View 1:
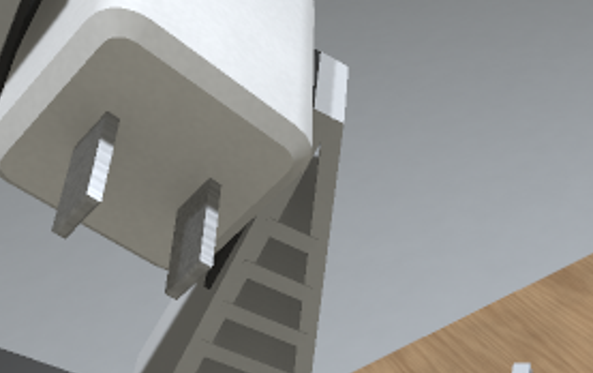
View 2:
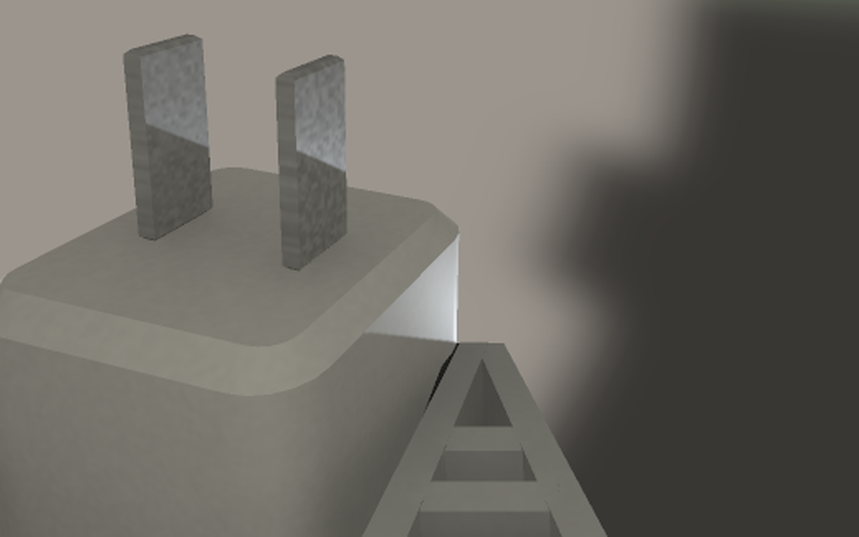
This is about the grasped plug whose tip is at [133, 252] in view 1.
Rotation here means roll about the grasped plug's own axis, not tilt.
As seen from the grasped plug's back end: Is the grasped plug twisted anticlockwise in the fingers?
Yes
